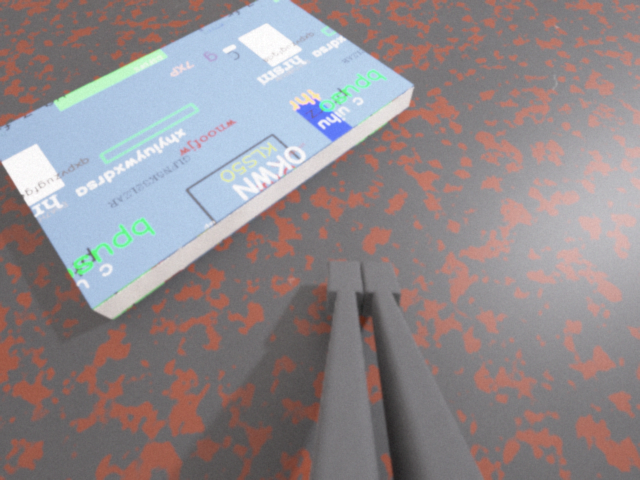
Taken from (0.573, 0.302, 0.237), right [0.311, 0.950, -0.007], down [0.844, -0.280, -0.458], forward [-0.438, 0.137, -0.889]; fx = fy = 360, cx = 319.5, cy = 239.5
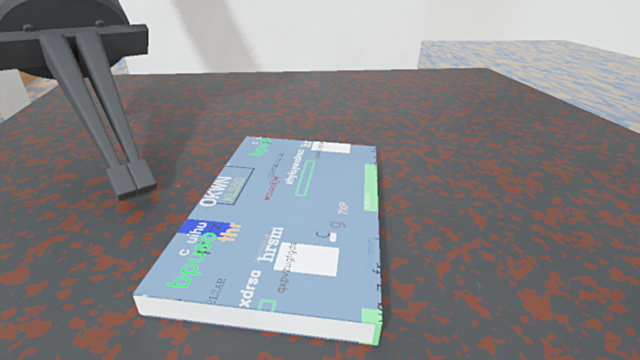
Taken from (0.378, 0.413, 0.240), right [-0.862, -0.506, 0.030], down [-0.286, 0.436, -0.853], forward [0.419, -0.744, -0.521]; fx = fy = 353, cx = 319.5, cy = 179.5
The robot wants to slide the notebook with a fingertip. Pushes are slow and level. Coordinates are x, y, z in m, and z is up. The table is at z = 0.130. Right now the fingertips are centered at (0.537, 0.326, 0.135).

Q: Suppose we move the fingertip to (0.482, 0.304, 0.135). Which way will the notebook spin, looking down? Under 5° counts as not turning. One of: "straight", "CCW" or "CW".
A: straight

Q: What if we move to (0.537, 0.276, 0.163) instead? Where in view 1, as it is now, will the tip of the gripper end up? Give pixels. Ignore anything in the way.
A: (152, 291)
